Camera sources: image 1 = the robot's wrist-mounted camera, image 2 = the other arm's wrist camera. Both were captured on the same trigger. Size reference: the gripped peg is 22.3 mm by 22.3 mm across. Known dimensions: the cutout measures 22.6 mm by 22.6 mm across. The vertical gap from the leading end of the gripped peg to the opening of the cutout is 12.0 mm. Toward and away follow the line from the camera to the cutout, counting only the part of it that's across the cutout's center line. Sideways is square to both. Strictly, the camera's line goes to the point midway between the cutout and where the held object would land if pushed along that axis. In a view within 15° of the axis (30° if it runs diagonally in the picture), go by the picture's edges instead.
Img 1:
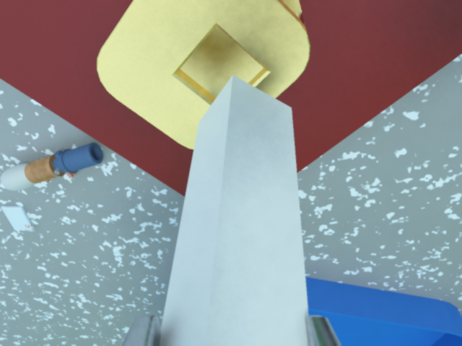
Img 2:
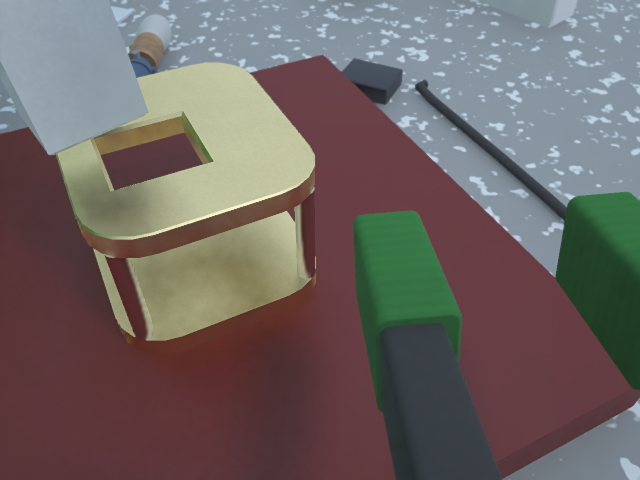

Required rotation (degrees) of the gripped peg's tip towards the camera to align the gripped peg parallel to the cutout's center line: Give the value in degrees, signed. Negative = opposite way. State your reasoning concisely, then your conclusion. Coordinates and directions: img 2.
Tip at (84, 117)
20 mm back along its center line: (45, 30)
If it were straight, that would be at (56, 31)
The difference has a component of 3.5 px farther from the camera
At about 2.17 px/mm, that's 3.5 / 2.17 = 1.6 mm
Its tail end leans asin(1.6 / 20) = 5° that way, so its tip points closer to the camera
Answer: -5

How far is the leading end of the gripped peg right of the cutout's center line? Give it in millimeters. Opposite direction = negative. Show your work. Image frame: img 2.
Tip at (84, 117), cutout at (149, 147)
Gap along the axis ≈ 12.0 mm
Pushed straight in, it lands at (98, 160)
Its miss has a component of 52.3 px left
Scale that way ≈ 4.33 px/mm
Offset = 52.3 / 4.33 = 12.1 mm
Answer: -12.1

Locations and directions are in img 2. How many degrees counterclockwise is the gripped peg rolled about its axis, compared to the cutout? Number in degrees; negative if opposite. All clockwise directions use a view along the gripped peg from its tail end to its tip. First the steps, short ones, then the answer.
Across its tip, its midline runs from (39, 135) to (126, 99)
Matched to the cutout, that would run from (38, 132) to (128, 102)
So it's rolled about 10° counterclockwise
Answer: 10

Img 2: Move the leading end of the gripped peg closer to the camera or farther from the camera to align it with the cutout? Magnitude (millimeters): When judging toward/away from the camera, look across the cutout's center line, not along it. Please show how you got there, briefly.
Img 2: tip at (84, 117), cutout at (149, 147)
Img 1: tip at (244, 113), cutout at (220, 73)
Let g be the gap along the axis, d the offset away from img 2's camera, and s the offset to the right in img 2
s ≈ -12.1 mm
In img 2 it looks 9.3 mm out along the axis: 0.82 g + 0.57 d + 0.03 s = 9.3
In img 1 it looks 10.3 mm across the axis (right is positive): -0.56 d - 0.83 s = 10.3
Solving: g = 12.1 mm, d = -0.5 mm
Answer: farther, 0.5 mm
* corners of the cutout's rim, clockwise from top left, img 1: (216, 26), (267, 72), (224, 113), (175, 74)
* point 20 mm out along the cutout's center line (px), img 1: (214, 102)
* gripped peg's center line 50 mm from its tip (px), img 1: (236, 241)
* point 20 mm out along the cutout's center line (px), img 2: (130, 73)
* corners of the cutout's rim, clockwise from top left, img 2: (92, 135), (180, 113), (209, 160), (113, 188)
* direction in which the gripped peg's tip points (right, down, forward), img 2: [0.12, 0.73, 0.67]
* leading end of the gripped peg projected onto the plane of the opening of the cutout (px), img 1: (245, 95)
